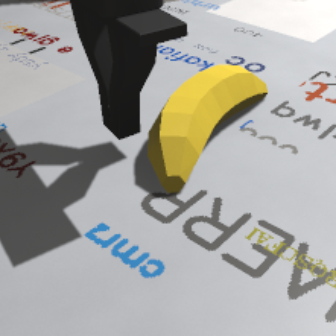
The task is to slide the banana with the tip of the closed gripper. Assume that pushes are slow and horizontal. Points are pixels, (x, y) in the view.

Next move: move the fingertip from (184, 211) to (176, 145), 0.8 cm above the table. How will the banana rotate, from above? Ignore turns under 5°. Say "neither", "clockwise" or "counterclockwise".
clockwise
